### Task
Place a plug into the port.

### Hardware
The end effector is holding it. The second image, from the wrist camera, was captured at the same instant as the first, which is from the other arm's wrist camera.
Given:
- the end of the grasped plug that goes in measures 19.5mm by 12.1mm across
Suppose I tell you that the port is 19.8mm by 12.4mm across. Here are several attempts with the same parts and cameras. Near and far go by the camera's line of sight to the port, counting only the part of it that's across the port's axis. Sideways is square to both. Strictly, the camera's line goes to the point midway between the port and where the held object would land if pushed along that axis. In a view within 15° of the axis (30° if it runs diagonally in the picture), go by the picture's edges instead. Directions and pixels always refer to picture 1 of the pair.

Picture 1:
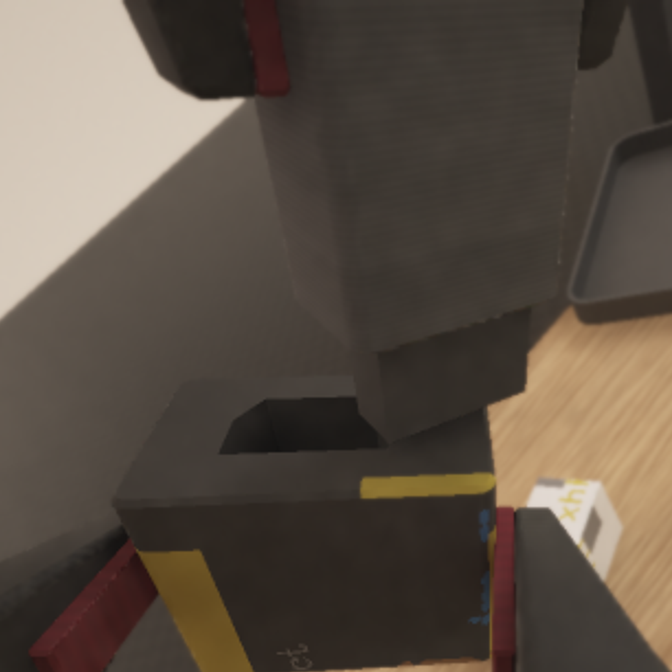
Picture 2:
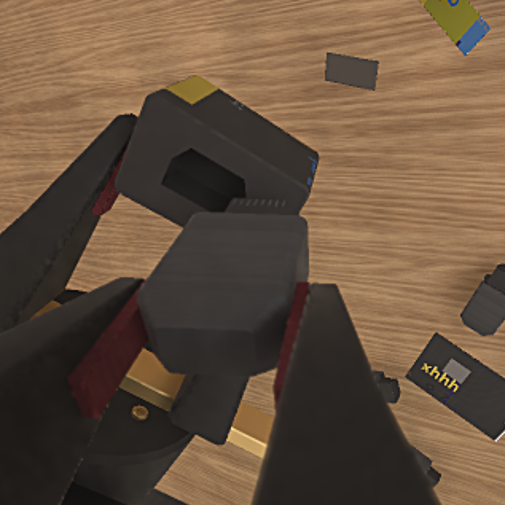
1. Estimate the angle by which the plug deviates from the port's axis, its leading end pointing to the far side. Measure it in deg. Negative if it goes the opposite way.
+3

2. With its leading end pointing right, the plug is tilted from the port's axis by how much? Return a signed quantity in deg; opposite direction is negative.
0
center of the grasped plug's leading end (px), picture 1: (434, 394)
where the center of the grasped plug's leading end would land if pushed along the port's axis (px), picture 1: (436, 416)
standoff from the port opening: 3.2 mm

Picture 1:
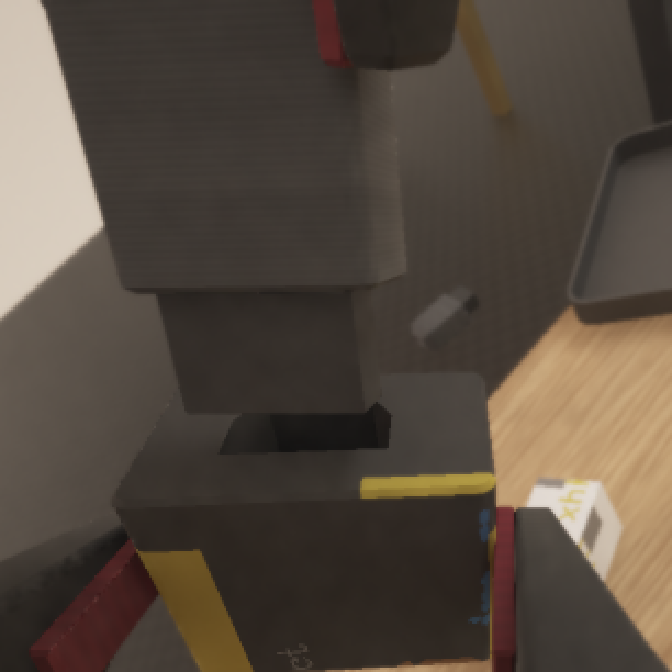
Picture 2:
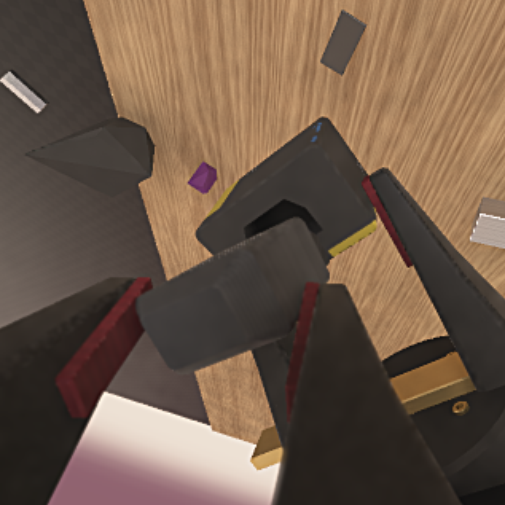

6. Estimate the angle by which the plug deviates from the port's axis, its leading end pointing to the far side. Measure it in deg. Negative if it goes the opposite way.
-15

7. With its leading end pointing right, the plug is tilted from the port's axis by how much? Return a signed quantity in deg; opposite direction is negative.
-4

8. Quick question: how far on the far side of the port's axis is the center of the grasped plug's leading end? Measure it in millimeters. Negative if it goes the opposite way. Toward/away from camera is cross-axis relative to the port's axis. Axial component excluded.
-4.5
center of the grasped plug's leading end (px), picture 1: (295, 399)
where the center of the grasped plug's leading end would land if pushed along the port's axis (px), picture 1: (306, 443)
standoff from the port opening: 6.0 mm
